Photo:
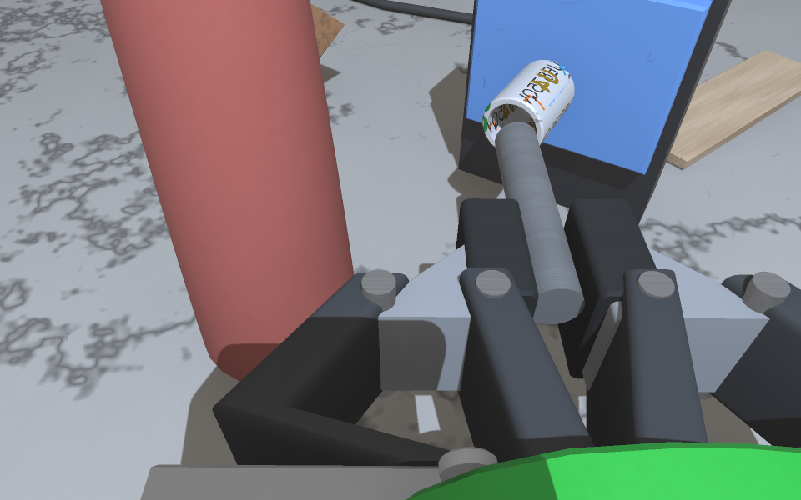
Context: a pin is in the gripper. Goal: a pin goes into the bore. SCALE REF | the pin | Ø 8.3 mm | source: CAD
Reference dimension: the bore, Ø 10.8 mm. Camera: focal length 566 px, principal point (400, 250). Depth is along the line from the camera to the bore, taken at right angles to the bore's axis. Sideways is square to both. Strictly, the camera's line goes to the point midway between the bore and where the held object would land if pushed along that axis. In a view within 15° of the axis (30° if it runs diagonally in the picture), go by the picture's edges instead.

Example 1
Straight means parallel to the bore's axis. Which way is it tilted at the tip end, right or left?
left
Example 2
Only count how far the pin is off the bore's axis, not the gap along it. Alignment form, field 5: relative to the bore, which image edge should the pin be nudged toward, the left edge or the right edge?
Left edge
